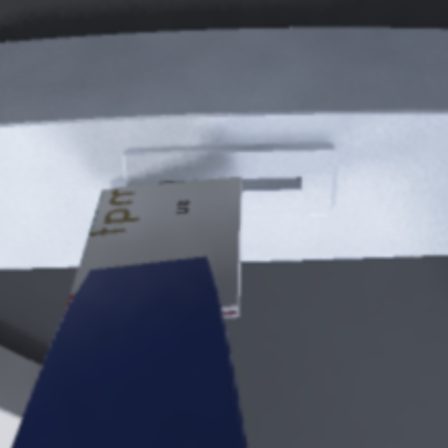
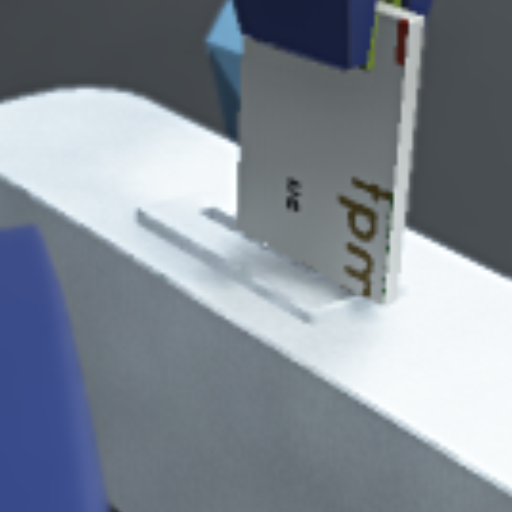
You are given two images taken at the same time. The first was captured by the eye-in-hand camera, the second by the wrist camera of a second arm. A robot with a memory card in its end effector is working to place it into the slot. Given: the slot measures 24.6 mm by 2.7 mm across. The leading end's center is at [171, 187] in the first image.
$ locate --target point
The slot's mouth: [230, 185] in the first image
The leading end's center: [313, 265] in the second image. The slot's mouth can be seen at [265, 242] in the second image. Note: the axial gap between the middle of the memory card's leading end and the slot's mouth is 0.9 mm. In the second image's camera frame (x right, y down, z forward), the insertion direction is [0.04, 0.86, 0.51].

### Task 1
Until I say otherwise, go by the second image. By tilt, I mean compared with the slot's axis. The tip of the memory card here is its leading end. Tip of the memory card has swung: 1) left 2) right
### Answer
1
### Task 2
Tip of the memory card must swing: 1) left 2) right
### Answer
2
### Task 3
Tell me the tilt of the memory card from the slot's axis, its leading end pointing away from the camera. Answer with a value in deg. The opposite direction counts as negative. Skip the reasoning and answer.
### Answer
3
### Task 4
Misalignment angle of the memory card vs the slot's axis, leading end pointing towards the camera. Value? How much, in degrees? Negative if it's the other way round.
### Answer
-3
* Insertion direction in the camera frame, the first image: [0.01, -0.63, 0.78]
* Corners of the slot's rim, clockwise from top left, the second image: [196, 211], [214, 206], [340, 275], [321, 281]
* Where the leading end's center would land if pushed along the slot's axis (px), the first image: [171, 184]
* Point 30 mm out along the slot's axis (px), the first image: [237, 306]
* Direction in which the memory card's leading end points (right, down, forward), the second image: [0.02, 0.83, 0.56]
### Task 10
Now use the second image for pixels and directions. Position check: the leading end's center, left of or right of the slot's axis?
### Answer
Right
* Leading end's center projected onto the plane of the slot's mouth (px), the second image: [313, 272]
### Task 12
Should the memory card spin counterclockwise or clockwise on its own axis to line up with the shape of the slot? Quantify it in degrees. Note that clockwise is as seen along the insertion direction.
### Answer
6° clockwise
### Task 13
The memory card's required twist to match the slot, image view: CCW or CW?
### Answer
CW
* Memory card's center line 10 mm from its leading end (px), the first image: [165, 221]
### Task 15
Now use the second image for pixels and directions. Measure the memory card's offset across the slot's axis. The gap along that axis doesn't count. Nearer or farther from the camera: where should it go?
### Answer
farther
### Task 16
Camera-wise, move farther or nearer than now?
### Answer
Farther
